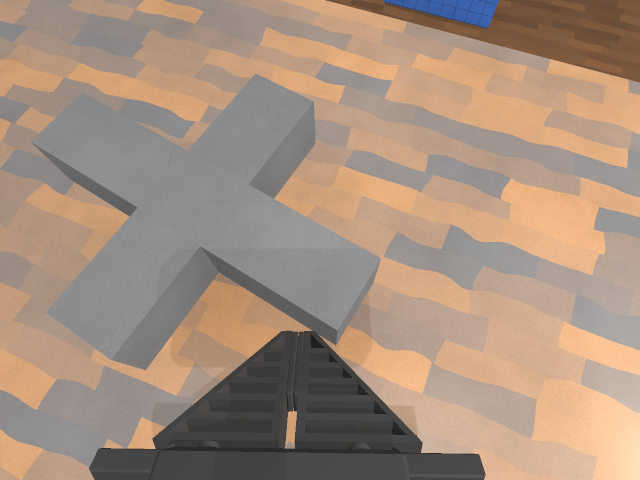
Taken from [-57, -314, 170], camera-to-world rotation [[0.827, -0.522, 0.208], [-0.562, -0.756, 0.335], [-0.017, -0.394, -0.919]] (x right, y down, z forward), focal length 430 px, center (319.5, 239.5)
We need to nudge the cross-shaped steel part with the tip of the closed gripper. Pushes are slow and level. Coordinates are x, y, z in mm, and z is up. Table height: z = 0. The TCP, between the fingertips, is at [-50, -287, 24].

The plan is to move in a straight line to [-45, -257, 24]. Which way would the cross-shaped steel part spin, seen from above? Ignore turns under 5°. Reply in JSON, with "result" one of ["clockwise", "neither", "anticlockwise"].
{"result": "anticlockwise"}
